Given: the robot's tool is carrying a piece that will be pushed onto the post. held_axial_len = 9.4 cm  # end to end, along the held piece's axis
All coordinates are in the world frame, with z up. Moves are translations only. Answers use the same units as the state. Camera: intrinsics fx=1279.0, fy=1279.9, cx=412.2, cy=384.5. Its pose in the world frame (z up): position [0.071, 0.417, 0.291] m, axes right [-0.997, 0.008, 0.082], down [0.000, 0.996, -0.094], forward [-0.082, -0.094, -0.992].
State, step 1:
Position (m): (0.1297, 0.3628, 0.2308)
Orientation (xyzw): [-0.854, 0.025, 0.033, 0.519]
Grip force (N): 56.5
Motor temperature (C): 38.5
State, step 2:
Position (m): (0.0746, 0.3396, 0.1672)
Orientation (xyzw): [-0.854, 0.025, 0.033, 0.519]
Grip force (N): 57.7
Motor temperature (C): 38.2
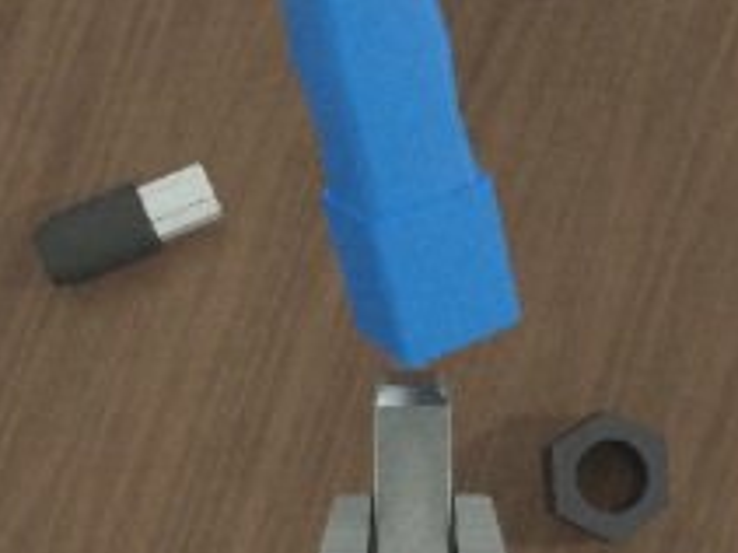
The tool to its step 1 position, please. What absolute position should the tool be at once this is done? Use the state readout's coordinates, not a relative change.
(0.1297, 0.3628, 0.2308)
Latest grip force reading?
57.7 N
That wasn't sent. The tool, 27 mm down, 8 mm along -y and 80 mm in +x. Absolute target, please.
(0.1546, 0.3316, 0.1402)
